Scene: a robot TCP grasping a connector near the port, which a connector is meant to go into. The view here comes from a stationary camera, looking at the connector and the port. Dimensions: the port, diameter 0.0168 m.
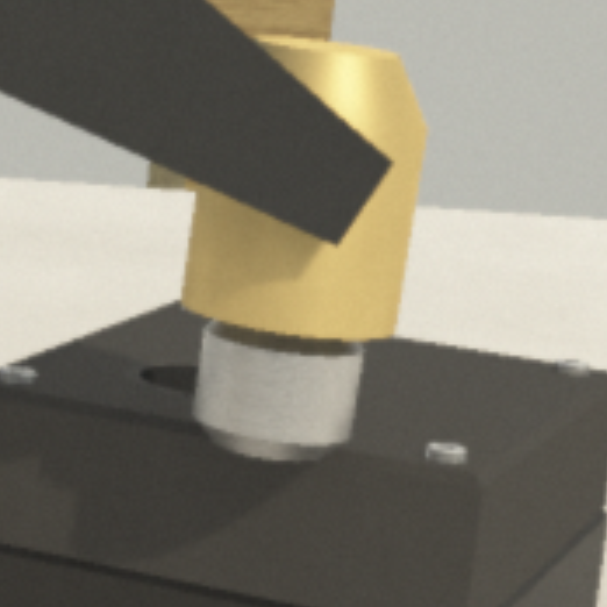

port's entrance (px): (212, 381)
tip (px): (267, 446)
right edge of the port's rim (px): (285, 389)
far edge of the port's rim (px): (214, 367)
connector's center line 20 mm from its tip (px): (296, 257)
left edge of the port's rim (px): (139, 373)
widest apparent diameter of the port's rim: 146 px
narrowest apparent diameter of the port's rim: 29 px
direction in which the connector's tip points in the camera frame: [-0.11, 0.97, 0.21]
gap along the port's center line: 0 mm
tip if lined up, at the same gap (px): (212, 378)
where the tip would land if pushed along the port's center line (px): (267, 449)
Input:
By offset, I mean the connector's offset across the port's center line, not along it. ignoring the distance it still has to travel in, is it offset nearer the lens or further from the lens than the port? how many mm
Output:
nearer the lens, 32 mm
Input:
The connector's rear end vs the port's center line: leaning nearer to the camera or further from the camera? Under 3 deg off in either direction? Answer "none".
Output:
none
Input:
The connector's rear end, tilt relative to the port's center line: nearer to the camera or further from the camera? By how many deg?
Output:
0 deg
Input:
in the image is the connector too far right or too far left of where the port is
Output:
too far right
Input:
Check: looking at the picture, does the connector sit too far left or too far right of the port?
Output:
Too far right
